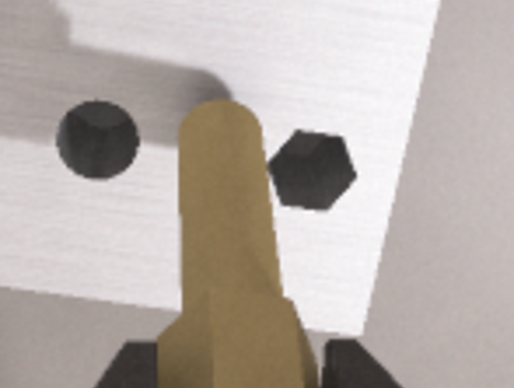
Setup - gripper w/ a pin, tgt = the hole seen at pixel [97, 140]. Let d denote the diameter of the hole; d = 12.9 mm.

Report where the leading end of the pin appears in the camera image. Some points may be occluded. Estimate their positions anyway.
(220, 137)
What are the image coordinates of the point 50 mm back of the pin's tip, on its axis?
(236, 349)
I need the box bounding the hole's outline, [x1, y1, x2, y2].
[56, 100, 139, 180]
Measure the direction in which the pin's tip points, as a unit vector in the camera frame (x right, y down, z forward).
[0.02, -0.58, 0.82]
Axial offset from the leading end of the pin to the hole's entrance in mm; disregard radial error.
7.0 mm
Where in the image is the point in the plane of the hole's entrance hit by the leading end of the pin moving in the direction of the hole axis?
(218, 123)
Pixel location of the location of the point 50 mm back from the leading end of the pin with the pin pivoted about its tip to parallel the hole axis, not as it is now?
(238, 267)
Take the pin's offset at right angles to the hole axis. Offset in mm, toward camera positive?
2.8 mm
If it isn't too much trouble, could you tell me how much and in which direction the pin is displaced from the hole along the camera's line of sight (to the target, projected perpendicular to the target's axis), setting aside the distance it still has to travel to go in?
2.8 mm toward the camera
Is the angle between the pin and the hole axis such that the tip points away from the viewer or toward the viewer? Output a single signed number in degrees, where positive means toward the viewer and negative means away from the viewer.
13
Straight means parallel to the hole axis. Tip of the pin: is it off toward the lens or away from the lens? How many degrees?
Toward the lens, 13°
